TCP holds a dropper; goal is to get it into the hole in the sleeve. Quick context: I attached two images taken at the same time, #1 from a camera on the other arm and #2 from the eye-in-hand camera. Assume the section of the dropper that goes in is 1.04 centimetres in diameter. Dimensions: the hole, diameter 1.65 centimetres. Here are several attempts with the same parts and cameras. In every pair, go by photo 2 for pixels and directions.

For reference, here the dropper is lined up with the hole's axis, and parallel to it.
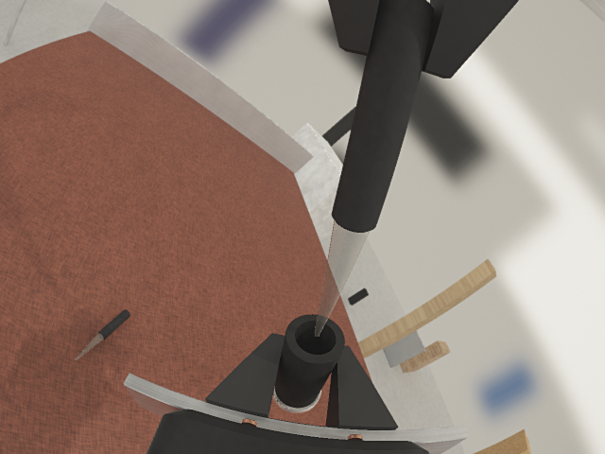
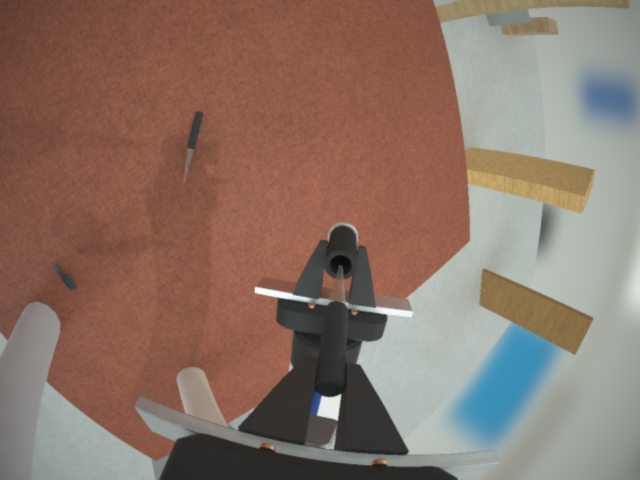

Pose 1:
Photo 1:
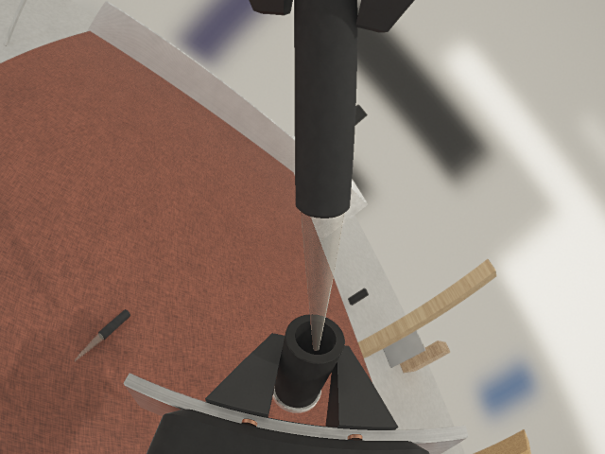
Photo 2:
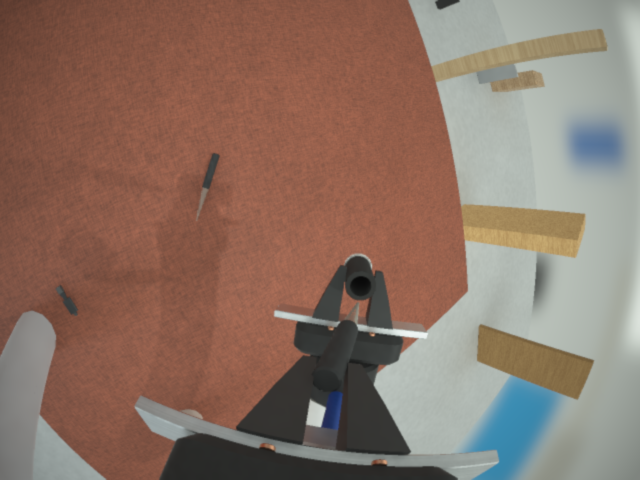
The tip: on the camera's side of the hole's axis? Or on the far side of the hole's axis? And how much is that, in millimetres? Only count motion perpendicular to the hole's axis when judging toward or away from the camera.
10.2 mm to the far side

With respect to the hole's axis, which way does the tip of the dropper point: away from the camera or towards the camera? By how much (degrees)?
6.3 degrees away

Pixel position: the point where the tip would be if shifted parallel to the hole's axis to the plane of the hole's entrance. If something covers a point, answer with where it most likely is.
(357, 299)

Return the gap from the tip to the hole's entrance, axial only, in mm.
8.6

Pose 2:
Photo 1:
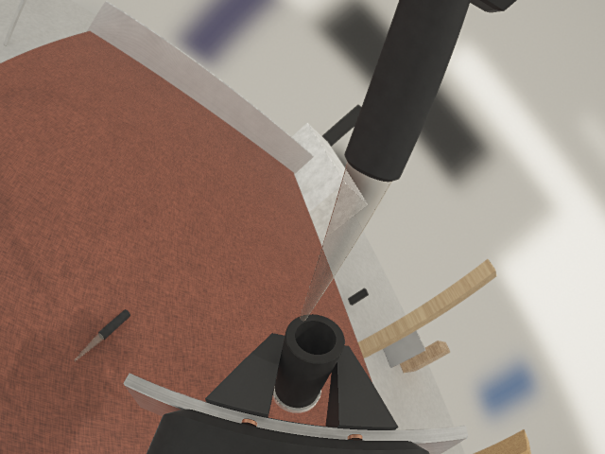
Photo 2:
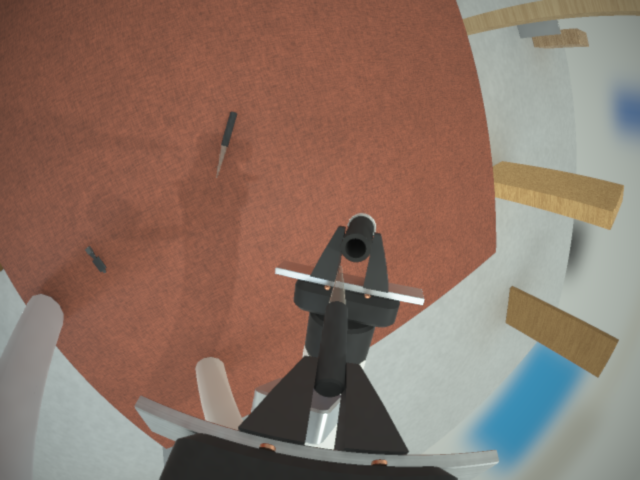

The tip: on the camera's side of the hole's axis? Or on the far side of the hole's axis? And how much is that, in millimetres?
8.8 mm to the far side

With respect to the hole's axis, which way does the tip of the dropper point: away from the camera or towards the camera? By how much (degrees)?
0.5 degrees towards

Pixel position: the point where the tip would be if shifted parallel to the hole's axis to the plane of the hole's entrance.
(344, 255)

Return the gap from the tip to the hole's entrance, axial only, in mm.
20.4
